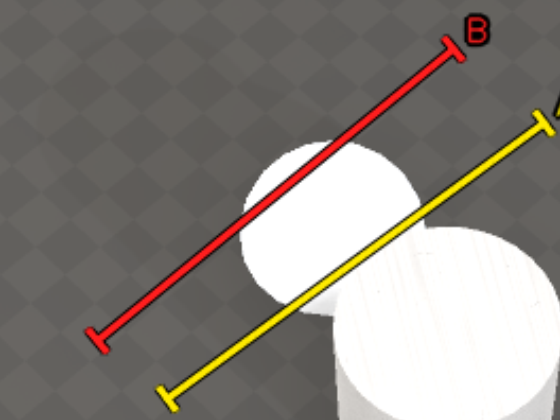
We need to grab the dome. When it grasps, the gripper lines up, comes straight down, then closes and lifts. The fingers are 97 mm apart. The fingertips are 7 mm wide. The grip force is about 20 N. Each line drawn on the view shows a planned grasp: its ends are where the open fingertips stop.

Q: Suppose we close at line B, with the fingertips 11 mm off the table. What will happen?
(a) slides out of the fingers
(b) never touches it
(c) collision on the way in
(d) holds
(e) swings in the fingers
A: a
